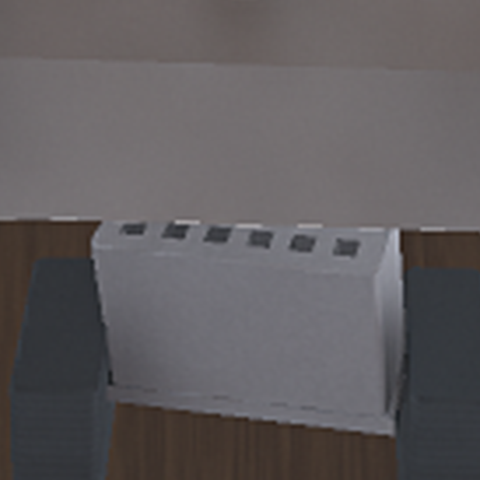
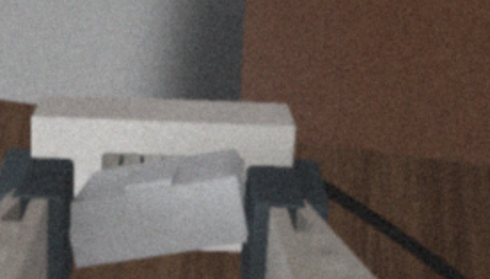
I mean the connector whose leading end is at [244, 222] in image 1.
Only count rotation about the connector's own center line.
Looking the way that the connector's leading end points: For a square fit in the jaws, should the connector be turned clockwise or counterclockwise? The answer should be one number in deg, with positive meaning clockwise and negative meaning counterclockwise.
13.6
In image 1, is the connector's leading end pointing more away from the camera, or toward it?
toward
